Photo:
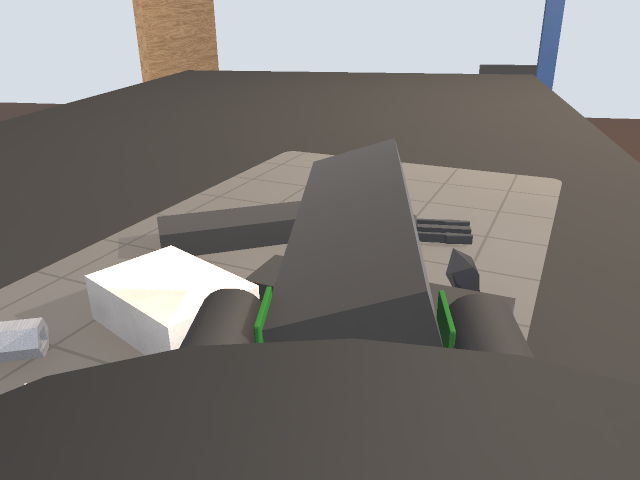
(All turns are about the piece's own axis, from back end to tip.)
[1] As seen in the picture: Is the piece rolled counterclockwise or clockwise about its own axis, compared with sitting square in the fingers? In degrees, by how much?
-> counterclockwise, 17 degrees
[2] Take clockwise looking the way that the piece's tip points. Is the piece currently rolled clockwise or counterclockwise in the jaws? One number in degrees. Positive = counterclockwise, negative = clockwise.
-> 17
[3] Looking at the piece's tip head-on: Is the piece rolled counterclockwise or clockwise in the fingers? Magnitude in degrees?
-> clockwise, 17 degrees
